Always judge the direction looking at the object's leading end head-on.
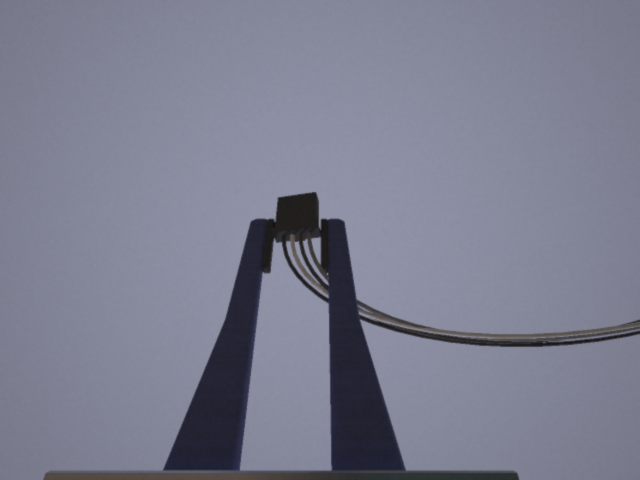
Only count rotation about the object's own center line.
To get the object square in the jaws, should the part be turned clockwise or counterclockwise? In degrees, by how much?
counterclockwise, 11°
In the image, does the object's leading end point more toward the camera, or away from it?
away
